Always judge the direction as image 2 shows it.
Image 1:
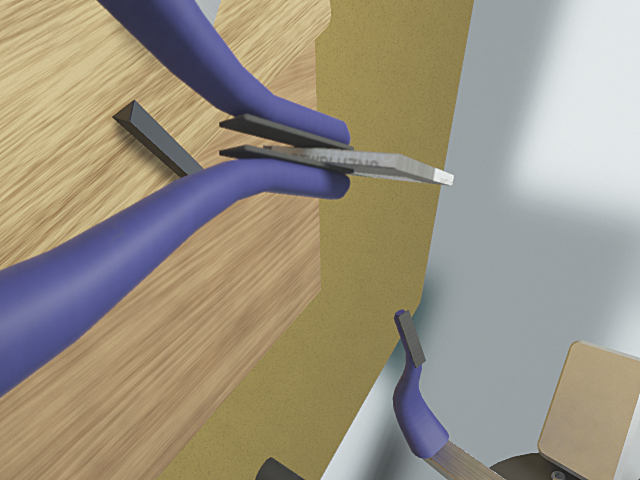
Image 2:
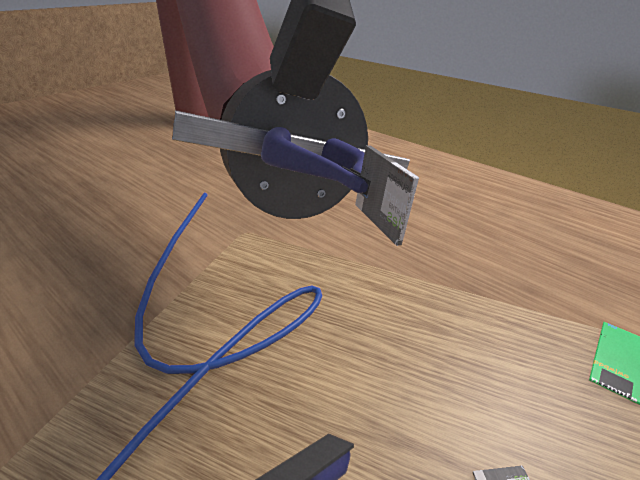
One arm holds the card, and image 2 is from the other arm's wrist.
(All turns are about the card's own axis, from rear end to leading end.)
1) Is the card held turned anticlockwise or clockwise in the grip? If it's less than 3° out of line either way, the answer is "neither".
anticlockwise

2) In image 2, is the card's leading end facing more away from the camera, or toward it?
toward
